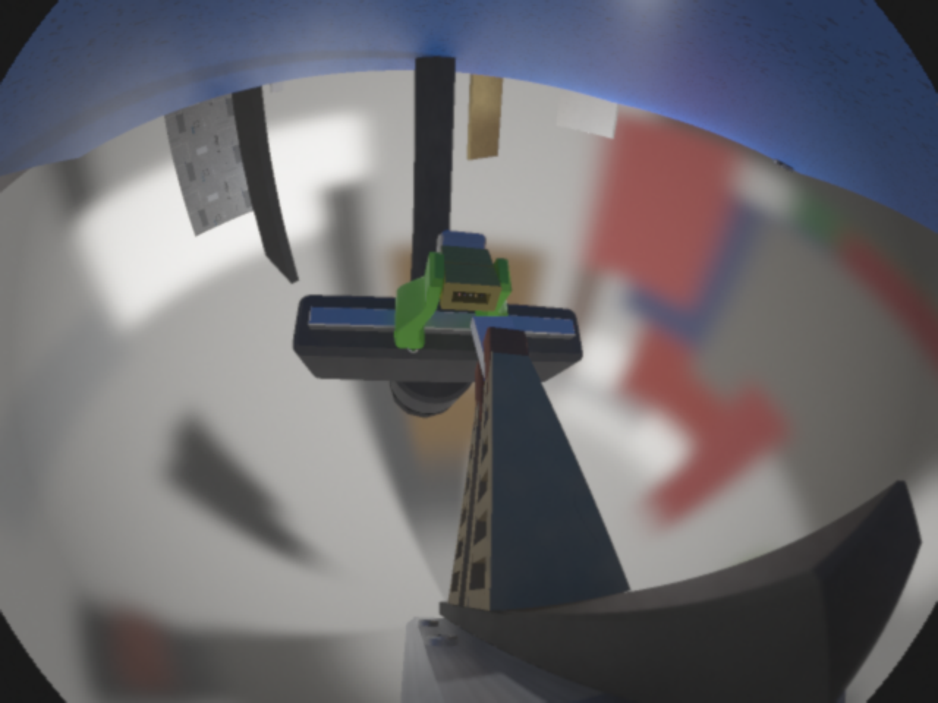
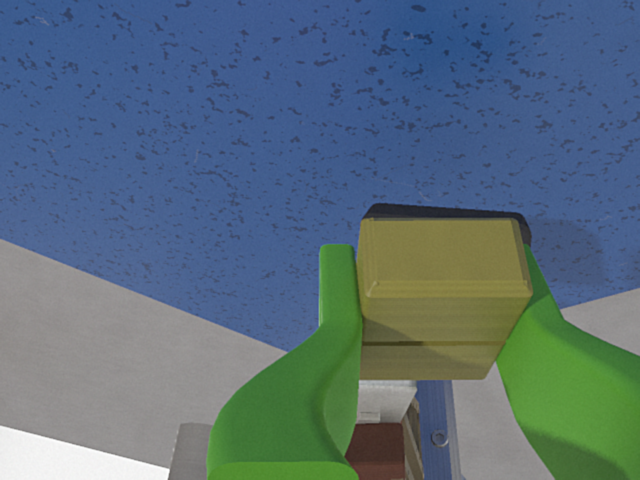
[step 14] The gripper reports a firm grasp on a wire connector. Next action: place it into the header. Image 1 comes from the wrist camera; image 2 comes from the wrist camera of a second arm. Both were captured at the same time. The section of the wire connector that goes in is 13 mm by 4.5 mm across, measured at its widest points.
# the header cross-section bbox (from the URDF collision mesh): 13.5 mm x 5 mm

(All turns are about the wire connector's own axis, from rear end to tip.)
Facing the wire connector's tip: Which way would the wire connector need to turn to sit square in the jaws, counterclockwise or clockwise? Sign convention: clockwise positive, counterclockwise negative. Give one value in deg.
0
